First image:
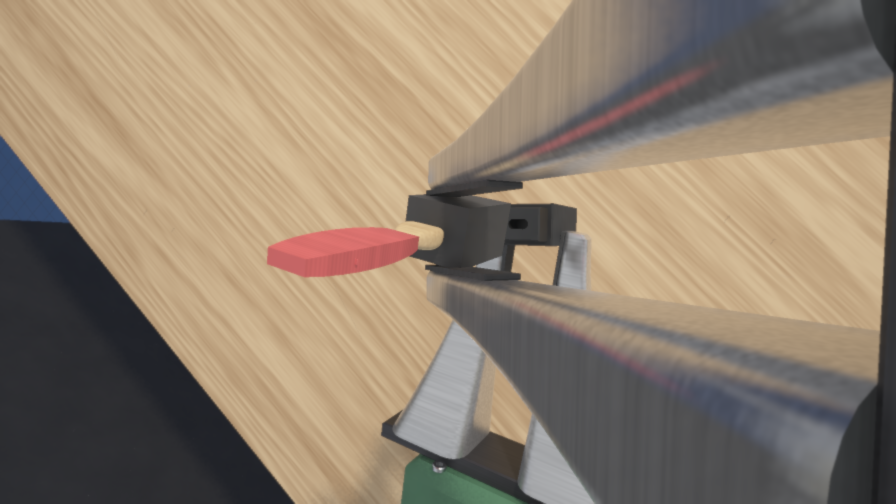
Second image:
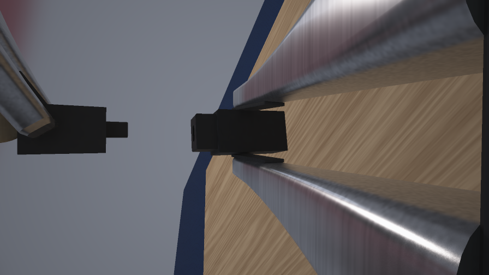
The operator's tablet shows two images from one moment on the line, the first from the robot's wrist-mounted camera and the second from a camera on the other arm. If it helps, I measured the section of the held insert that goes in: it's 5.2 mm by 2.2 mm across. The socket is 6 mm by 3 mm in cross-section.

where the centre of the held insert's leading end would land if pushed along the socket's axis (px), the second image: (193, 130)
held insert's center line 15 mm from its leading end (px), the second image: (74, 129)

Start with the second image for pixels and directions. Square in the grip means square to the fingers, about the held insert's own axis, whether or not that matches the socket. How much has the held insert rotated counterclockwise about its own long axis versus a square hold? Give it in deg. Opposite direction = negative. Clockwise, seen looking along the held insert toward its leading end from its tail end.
-11.7

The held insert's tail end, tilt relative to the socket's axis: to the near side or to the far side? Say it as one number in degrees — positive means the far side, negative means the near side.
-6.3

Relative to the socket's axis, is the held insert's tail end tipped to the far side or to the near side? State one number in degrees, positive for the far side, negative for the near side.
-6.3

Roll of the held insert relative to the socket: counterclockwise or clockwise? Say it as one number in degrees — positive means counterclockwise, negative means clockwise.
-11.7

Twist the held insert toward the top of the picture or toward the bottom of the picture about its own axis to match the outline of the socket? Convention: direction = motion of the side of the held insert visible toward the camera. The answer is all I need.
up
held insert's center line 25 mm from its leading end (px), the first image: (439, 231)

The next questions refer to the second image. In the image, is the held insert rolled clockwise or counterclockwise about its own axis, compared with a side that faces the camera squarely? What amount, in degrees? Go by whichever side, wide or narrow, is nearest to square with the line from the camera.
Can't tell exactly from this view: somewhere between 13.0° clockwise and 17.0° counterclockwise. I'd look again from closer, or from another side.
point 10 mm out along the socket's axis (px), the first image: (504, 223)
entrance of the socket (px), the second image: (193, 133)
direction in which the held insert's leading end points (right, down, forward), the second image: [0.88, 0.01, 0.48]
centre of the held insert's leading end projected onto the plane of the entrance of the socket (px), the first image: (522, 223)
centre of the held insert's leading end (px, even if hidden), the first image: (490, 221)
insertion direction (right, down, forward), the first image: [0.48, -0.02, 0.87]
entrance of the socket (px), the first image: (518, 224)

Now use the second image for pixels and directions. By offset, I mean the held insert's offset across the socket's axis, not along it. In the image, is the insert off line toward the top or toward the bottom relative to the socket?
Toward the top

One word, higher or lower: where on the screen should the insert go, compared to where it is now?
lower
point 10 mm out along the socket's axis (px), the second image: (164, 133)
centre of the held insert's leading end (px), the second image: (127, 129)
